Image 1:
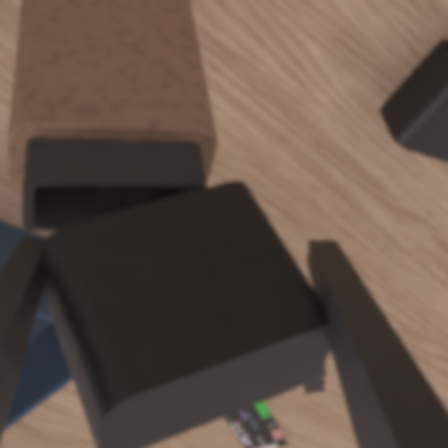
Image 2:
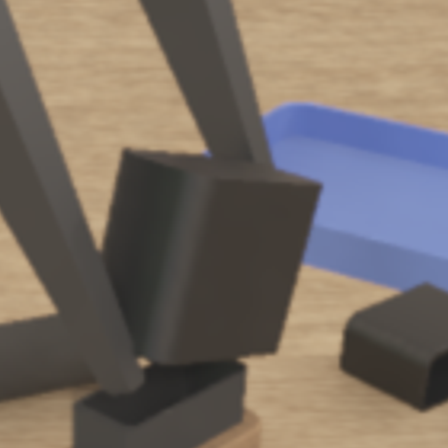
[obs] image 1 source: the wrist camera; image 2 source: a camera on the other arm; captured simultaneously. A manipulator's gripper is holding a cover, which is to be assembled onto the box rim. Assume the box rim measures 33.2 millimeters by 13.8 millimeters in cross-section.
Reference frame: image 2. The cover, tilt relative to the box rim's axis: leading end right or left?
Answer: Left

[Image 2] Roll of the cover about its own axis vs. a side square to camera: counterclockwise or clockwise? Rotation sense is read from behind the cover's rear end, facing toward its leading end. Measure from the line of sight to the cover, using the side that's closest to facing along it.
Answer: Clockwise

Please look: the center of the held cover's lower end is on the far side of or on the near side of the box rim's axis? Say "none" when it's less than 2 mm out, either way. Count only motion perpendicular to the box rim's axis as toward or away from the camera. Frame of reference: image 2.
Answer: Far side

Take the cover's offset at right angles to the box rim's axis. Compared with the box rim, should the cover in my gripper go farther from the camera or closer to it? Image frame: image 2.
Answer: It should go closer to the camera.

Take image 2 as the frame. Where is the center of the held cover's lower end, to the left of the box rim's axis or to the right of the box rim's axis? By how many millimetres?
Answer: Right, 3.4 mm

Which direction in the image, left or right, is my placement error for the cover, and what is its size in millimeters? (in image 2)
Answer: Right, 3.4 mm

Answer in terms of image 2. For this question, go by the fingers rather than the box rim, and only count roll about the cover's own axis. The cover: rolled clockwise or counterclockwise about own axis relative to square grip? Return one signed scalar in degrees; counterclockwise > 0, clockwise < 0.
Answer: -7

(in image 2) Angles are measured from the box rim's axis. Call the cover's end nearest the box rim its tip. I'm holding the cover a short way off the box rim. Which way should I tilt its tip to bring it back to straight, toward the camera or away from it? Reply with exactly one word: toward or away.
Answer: away

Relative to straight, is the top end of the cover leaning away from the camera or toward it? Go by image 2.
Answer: It leans 15 degrees away from the camera.

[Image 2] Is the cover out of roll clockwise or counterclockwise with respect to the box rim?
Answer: Counterclockwise

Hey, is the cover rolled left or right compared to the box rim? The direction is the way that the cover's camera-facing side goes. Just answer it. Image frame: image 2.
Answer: Right
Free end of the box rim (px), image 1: (114, 208)
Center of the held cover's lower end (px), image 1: (146, 235)
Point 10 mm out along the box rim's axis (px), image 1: (116, 254)
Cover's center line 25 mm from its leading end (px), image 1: (207, 362)
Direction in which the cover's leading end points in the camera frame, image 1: [-0.38, -0.62, 0.68]
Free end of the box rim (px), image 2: (162, 385)
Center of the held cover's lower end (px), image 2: (183, 342)
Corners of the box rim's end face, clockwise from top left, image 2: (67, 405), (193, 340), (252, 365), (126, 435)
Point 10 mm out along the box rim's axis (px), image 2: (164, 332)
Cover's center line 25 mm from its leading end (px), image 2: (219, 197)
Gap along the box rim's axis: 6.1 mm
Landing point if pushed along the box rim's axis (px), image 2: (182, 373)
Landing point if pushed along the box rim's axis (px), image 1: (144, 208)

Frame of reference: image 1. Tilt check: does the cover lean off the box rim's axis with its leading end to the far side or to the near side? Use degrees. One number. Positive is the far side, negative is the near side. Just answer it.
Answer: -2

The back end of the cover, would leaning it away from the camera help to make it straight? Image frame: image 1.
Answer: No
